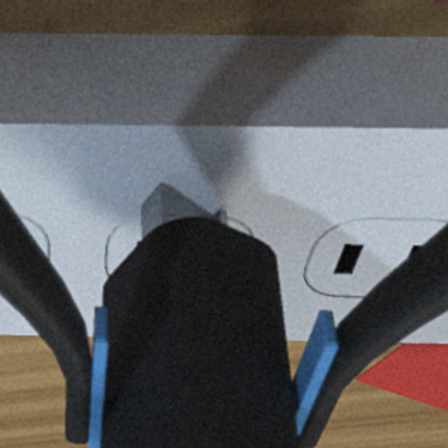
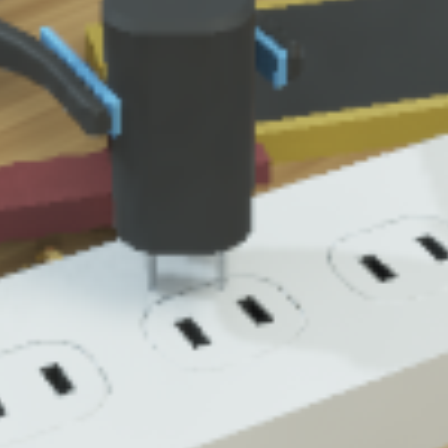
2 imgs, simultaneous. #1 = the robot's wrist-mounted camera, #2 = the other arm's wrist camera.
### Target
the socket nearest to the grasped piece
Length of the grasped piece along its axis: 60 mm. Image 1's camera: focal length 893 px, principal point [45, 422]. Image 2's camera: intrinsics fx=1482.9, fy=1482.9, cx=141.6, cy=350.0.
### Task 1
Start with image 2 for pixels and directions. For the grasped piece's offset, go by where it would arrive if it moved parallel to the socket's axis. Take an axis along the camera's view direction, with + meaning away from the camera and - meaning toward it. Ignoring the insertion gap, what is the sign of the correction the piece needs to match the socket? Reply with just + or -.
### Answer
-
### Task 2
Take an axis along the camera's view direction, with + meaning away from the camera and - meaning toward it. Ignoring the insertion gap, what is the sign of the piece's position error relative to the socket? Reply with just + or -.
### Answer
+
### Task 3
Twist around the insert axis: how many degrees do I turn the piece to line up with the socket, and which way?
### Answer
28°, counterclockwise
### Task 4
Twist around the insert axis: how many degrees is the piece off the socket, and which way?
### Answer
28°, clockwise
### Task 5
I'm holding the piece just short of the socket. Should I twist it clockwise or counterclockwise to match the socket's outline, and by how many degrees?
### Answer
Counterclockwise, 28 degrees.
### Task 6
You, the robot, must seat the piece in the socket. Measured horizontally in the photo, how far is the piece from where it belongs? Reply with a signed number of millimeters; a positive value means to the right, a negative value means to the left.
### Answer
-6.6 mm
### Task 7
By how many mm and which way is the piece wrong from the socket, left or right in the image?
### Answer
6.6 mm left
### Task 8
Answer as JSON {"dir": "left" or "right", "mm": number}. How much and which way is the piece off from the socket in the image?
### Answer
{"dir": "left", "mm": 6.6}
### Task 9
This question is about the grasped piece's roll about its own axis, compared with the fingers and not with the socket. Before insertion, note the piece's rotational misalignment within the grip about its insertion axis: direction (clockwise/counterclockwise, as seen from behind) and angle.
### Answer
Clockwise, 28°
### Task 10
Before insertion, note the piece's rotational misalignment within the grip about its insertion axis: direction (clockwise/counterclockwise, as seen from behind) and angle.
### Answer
Clockwise, 28°
